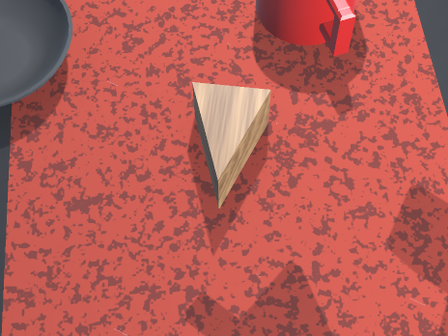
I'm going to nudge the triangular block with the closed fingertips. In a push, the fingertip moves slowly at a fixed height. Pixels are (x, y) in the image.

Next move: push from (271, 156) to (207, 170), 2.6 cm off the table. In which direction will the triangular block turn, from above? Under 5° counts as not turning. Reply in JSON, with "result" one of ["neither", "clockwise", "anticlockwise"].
{"result": "clockwise"}
